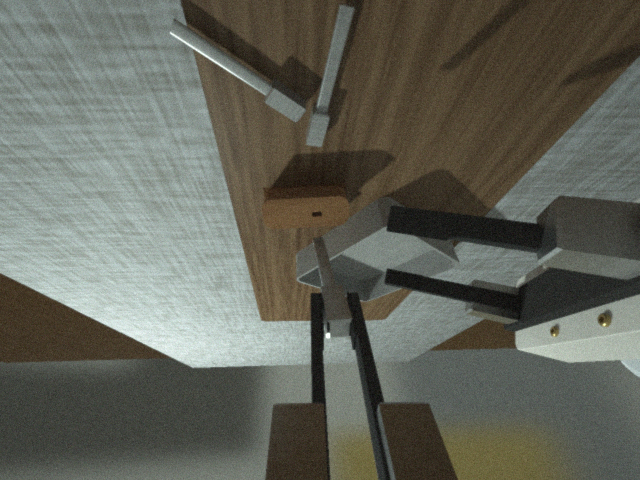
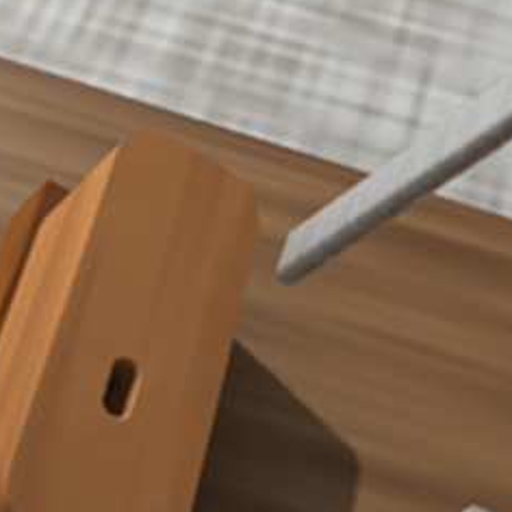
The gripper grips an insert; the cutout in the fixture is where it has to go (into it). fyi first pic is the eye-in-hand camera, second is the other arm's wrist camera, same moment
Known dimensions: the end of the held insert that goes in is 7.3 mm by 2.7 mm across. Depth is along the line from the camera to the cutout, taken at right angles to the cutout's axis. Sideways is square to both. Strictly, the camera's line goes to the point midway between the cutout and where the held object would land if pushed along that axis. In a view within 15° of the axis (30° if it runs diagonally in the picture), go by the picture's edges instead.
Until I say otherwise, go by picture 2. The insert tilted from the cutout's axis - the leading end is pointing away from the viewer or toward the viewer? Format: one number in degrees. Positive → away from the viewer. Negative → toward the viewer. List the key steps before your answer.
If it were straight, the insert would be seen about 44° from end-on
It's seen about 40° from end-on
Its rear end leans 44 - 40 = 4° toward the viewer, so its leading end points away from the viewer
Answer: 4

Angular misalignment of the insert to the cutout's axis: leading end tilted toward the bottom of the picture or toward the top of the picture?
up
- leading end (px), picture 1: (318, 239)
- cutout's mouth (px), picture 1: (317, 214)
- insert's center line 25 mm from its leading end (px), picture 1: (323, 261)
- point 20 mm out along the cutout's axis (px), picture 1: (317, 226)
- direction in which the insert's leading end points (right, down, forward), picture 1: [-0.09, -0.50, 0.86]
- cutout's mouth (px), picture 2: (121, 387)
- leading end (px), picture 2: (292, 258)
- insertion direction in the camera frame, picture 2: [-0.55, 0.48, 0.68]
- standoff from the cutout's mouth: 39.1 mm
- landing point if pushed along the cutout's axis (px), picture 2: (125, 385)
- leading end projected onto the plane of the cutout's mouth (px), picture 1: (316, 213)

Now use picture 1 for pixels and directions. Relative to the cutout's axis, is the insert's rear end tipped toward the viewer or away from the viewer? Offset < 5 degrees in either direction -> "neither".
neither

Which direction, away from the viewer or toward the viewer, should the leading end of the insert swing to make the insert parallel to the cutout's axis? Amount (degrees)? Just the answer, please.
1 degree away
